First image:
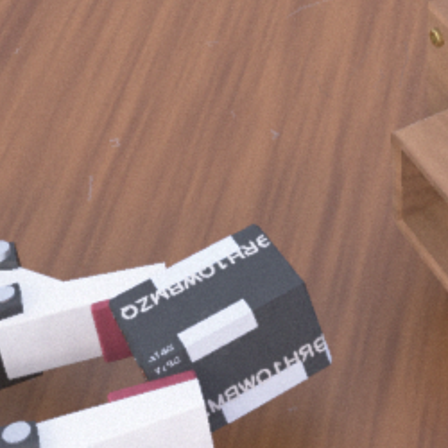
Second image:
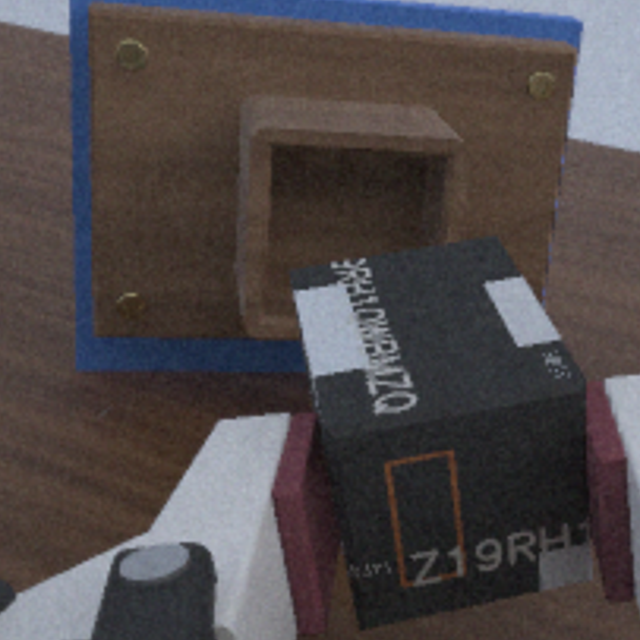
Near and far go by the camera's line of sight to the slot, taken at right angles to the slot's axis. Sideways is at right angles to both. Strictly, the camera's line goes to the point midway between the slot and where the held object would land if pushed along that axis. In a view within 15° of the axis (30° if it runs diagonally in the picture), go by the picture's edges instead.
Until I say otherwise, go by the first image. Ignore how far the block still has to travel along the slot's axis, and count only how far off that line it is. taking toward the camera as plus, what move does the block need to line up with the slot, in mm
+0.7 mm
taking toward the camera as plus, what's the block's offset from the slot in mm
-0.7 mm
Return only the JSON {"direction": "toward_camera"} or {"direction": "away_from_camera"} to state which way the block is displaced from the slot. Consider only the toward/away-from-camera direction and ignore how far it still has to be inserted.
{"direction": "away_from_camera"}
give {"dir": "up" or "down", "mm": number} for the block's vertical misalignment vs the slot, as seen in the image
{"dir": "down", "mm": 1.9}
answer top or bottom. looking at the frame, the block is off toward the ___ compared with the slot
bottom
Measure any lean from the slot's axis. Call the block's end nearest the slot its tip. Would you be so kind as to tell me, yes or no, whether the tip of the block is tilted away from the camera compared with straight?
No
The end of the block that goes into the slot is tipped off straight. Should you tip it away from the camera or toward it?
away
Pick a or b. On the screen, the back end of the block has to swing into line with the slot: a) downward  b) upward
b
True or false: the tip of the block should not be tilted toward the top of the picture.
True
